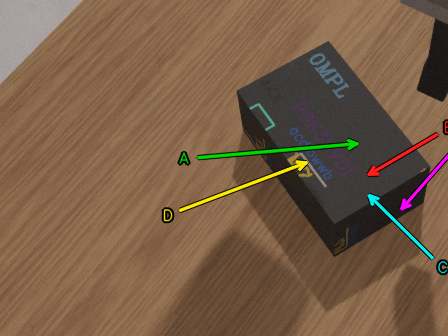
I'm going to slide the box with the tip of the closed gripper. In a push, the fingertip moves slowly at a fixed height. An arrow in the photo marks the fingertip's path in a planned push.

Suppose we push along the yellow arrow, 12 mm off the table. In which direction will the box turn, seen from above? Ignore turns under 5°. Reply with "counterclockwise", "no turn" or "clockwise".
no turn

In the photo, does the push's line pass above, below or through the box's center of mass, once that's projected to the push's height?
Through it

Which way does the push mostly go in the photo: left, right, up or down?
right
